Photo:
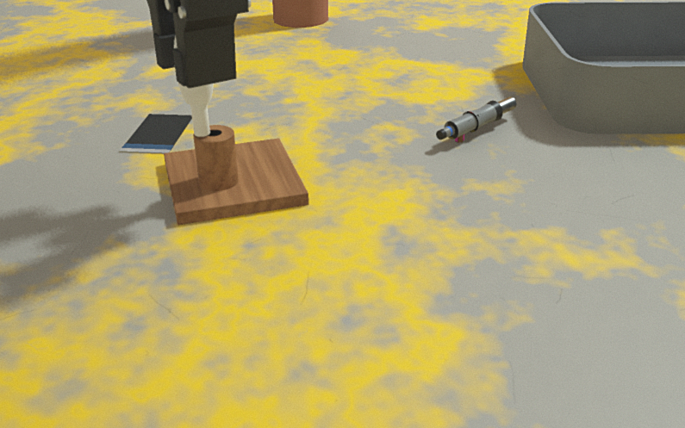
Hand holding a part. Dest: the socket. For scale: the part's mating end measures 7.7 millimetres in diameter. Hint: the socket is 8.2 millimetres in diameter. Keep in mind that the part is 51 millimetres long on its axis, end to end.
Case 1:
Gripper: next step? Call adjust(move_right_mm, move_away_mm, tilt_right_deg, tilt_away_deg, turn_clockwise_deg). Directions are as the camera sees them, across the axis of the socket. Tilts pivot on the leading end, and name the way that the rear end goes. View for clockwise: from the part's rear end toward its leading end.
adjust(5.5, 2.2, 0, 0, 0)
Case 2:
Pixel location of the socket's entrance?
(213, 132)
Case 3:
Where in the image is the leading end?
(202, 133)
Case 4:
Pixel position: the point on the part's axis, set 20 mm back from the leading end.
(197, 94)
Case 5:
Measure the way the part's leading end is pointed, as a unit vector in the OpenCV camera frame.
[0.01, 0.86, 0.51]
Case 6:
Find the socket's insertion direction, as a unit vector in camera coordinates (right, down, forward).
[0.00, 0.86, 0.51]
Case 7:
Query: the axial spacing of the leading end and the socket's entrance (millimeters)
1.3 mm
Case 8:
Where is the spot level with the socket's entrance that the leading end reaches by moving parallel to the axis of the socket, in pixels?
(202, 135)
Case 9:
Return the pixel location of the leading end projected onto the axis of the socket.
(213, 130)
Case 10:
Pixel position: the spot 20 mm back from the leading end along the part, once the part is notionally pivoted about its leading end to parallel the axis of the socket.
(197, 94)
